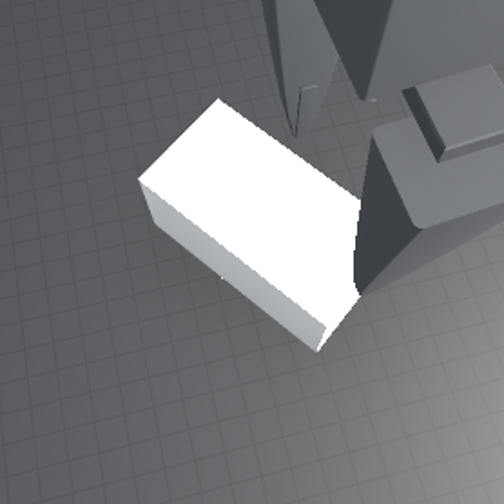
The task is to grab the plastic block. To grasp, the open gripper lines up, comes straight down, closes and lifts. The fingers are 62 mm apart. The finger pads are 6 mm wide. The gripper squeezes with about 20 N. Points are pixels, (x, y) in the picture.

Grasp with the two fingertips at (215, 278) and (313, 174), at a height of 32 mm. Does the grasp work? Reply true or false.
true
